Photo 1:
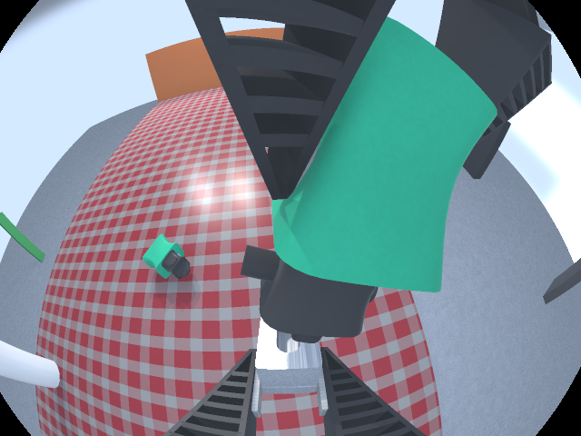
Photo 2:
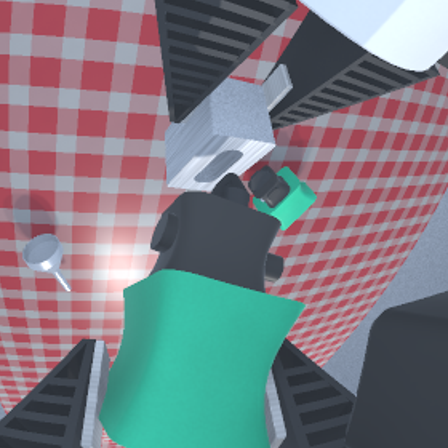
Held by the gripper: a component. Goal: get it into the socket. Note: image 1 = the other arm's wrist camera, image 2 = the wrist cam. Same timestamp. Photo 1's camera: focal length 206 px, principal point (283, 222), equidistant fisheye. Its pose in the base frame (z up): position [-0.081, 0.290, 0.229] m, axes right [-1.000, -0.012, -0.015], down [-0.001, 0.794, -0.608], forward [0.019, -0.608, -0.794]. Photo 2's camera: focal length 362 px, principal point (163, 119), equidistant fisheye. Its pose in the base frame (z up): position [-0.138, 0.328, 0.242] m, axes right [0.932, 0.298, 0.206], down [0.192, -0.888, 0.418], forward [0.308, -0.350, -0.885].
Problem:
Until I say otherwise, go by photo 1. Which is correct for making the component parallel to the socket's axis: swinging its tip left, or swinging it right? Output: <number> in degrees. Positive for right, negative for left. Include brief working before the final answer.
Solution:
Tip at (295, 329)
50 mm back along its center line: (355, 179)
If it were straight, that would be at (294, 170)
The difference has a component of 62.2 px right
At about 4.2 px/mm, that's 62.2 / 4.2 = 14.8 mm
Its tail end leans asin(14.8 / 50) = 17° that way, so its tip points left
So: +17
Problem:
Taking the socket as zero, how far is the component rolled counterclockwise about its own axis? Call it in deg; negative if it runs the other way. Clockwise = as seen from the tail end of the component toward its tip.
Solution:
+3
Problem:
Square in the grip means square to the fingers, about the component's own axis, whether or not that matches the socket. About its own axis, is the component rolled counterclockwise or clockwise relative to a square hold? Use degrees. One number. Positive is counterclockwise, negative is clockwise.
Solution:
-20
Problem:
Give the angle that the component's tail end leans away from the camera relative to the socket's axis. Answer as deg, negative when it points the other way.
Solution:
+2
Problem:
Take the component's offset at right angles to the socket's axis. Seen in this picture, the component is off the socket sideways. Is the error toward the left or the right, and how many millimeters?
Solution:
Toward the right, 2.7 mm
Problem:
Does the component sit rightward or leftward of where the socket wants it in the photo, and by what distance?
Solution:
Rightward, 2.7 mm
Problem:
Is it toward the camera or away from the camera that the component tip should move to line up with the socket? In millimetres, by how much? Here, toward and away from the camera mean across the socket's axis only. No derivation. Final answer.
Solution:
away, 9.2 mm
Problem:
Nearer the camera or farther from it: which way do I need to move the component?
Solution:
Farther from it.
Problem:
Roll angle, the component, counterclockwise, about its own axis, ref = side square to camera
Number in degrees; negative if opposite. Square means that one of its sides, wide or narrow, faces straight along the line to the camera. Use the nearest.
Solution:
+24
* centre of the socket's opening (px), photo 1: (287, 326)
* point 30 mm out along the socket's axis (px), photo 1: (286, 262)
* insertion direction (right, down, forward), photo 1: [0.03, 0.94, 0.34]
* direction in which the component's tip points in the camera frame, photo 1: [-0.27, 0.92, 0.29]
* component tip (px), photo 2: (226, 180)
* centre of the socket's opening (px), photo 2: (217, 167)
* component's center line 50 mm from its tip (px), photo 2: (188, 346)
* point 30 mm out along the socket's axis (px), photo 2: (225, 255)
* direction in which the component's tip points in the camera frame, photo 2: [0.26, -0.77, 0.59]
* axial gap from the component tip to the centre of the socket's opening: 8.9 mm
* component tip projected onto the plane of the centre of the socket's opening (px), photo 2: (223, 154)
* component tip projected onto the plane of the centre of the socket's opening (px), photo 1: (295, 344)
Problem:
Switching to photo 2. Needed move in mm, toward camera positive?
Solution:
-9.2 mm
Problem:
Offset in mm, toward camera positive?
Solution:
9.2 mm
